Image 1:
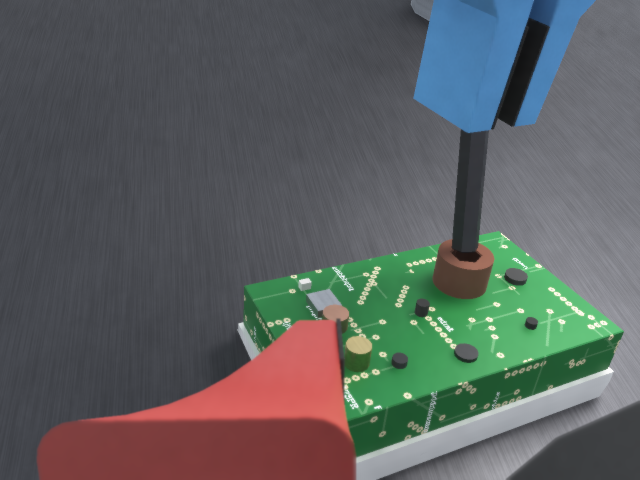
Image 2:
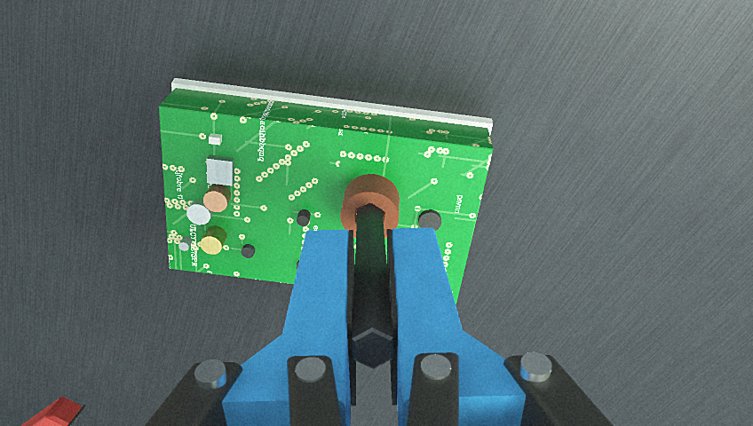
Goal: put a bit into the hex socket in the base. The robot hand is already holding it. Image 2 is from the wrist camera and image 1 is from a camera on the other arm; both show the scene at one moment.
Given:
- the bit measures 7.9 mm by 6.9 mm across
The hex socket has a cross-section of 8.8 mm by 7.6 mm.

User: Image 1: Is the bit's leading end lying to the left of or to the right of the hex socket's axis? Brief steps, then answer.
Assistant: Tip at (464, 249), hex socket at (466, 253)
Gap along the axis ≈ 0.9 mm
Pushed straight in, it lands at (464, 251)
Its miss has a component of 2.5 px to the left
Scale that way ≈ 3.49 px/mm
Offset = 2.5 / 3.49 = 0.7 mm
Answer: left

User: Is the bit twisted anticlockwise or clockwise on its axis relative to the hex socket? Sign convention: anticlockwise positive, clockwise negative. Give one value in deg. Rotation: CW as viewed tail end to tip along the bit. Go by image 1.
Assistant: 8

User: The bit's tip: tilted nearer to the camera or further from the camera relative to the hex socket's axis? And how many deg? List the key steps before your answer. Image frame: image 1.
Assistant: If it were straight, the bit would be seen about 59° from end-on
It's seen about 70° from end-on
Its tail end leans 70 - 59 = 11° further from the camera, so its tip points nearer to the camera
Answer: 11° nearer

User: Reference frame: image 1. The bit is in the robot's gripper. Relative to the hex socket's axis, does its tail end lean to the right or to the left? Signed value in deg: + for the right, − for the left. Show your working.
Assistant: Tip at (464, 249)
30 mm back along its center line: (473, 148)
If it were straight, that would be at (486, 156)
The difference has a component of 15.1 px to the left
At about 3.74 px/mm, that's 15.1 / 3.74 = 4.0 mm
Its tail end leans asin(4.0 / 30) = 8° that way, so its tip points to the right
Answer: -8

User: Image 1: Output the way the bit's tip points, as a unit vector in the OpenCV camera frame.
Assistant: [0.00, 0.94, 0.34]

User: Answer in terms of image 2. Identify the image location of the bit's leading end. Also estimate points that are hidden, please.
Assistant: (369, 216)

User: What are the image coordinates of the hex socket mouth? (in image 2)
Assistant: (369, 217)

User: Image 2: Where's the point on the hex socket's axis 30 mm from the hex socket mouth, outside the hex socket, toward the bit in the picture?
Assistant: (362, 283)

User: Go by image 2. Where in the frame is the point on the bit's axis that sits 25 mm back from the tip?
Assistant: (370, 248)

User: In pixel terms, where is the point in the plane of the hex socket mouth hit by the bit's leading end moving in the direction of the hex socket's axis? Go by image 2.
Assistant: (369, 214)

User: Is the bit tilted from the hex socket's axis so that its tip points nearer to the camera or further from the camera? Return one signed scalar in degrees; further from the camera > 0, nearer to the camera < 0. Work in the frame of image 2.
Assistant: 14
